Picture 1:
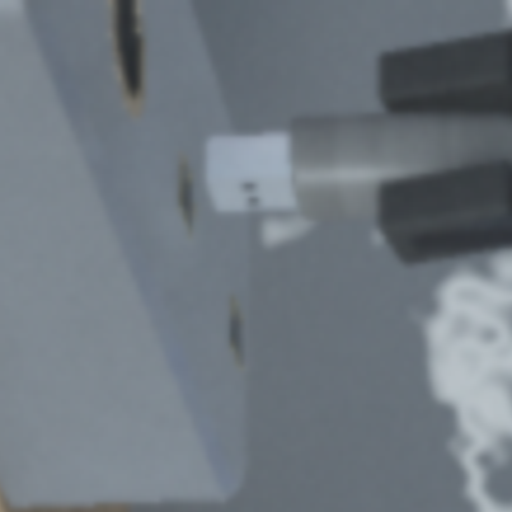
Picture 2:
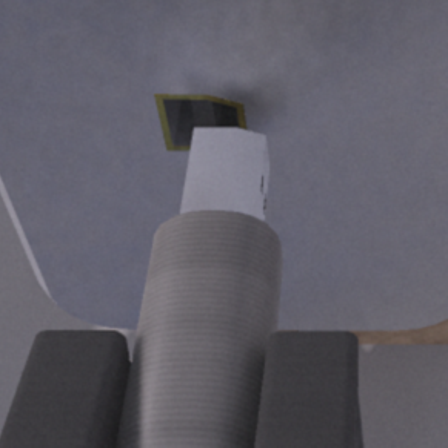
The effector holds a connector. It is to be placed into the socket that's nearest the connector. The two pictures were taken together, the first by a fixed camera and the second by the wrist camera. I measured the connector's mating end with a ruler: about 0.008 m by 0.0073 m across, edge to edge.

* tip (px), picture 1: [210, 171]
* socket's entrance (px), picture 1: [186, 193]
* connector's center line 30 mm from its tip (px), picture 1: [428, 164]
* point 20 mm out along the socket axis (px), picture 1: [332, 188]
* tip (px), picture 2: [233, 149]
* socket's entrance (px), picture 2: [203, 123]
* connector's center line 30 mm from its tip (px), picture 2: [196, 427]
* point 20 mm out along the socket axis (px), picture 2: [176, 289]
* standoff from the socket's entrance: 3.1 mm
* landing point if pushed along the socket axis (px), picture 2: [236, 126]
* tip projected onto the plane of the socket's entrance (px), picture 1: [187, 172]
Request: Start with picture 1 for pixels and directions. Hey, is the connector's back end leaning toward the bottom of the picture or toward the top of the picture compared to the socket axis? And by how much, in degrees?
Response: 0 degrees
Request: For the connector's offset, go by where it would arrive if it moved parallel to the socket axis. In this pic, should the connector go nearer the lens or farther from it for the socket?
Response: Nearer
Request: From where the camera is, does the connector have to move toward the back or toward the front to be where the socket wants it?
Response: front
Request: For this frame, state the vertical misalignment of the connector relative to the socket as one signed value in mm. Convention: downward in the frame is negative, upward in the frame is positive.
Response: +2.7 mm
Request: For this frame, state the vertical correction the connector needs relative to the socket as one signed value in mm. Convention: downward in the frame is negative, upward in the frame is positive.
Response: -2.7 mm
